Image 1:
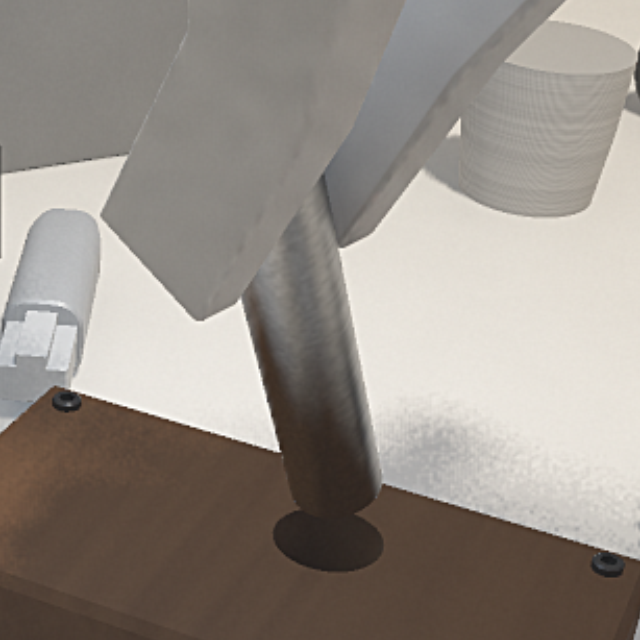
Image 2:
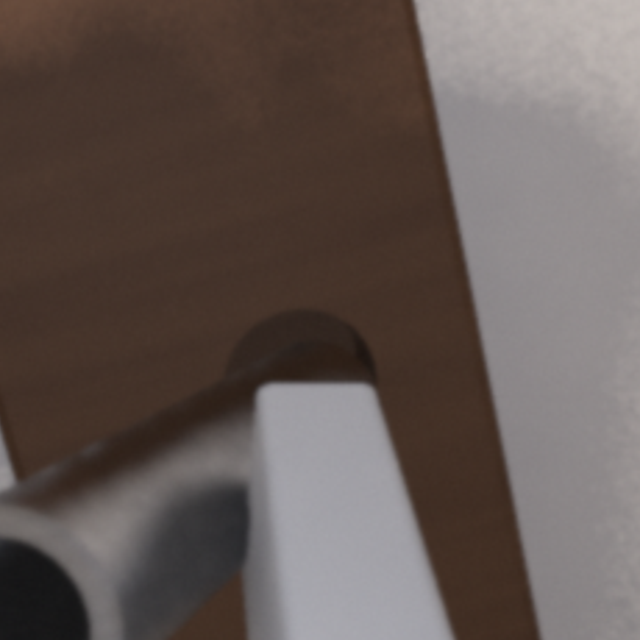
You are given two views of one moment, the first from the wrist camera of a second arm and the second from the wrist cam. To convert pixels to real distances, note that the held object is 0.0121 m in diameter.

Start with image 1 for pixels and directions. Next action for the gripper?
Tilt the held object's rear end 14° right and 17° away from the camera, pivoting on its tip. Then push it straight in.
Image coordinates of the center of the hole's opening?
(328, 538)
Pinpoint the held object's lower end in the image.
(336, 483)
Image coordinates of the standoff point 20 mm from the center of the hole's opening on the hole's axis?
(347, 409)
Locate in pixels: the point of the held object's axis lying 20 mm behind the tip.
(311, 374)
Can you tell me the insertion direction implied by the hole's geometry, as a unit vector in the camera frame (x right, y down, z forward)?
[-0.06, 0.82, 0.56]
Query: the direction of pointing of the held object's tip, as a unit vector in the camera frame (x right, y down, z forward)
[0.22, 0.64, 0.73]
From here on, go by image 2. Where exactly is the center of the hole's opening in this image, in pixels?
(300, 385)
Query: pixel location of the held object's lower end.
(313, 407)
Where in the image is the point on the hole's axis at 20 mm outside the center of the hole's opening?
(333, 438)
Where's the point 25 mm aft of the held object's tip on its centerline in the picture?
(237, 461)
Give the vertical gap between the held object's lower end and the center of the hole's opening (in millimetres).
9 mm
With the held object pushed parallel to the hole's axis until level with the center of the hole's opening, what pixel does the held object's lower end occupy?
(299, 385)
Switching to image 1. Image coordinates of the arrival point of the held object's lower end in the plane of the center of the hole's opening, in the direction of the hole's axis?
(328, 539)
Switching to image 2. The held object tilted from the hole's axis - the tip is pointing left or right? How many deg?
Right, 22°
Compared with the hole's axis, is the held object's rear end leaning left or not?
Yes
